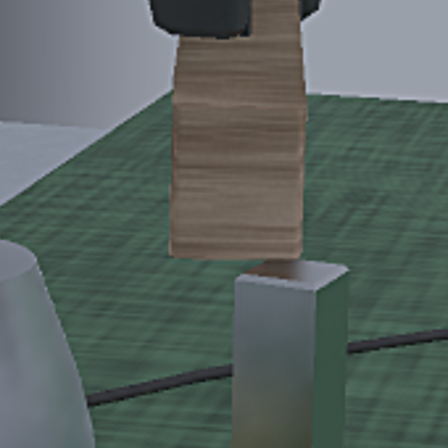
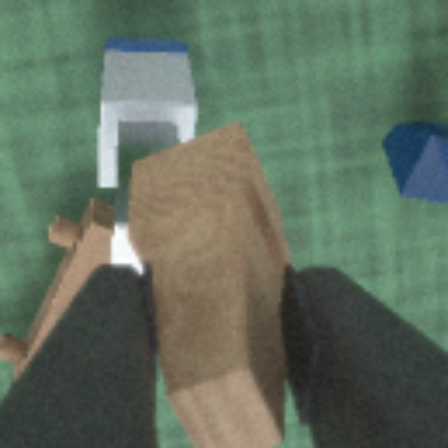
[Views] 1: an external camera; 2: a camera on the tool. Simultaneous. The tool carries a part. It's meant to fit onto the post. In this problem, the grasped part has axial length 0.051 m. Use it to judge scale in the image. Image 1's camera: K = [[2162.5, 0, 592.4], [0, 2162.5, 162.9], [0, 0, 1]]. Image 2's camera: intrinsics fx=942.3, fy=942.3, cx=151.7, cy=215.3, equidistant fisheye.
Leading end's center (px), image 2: (207, 191)
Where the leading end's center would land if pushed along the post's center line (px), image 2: (207, 189)

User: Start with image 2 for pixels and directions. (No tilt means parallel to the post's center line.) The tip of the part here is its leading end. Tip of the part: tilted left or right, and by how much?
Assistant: Right by 2°

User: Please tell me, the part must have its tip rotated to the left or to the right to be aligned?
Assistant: To the left.
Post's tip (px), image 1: (293, 269)
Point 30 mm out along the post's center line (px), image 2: (154, 378)
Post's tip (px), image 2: (150, 260)

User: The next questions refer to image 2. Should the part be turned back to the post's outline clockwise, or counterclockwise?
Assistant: clockwise
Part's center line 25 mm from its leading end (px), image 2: (215, 282)
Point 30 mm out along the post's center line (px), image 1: (299, 41)

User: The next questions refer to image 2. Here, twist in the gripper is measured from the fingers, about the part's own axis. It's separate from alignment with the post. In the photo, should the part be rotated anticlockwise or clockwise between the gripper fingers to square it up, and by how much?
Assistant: It should be rotated 26° clockwise between the fingers.

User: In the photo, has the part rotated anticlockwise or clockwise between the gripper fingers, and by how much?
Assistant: It has rotated 26° anticlockwise between the fingers.
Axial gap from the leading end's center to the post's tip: 0.6 mm
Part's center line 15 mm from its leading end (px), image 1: (237, 133)
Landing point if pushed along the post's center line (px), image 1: (234, 244)

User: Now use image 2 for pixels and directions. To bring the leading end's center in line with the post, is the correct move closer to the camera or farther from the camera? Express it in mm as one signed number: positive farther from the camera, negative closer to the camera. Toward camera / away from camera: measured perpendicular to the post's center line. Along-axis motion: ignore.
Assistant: 10.7

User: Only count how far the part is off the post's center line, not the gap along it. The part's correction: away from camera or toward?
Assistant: Away from the camera.
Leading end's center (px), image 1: (234, 240)

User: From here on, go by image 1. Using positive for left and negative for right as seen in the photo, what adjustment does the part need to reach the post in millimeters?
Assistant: -7.8 mm
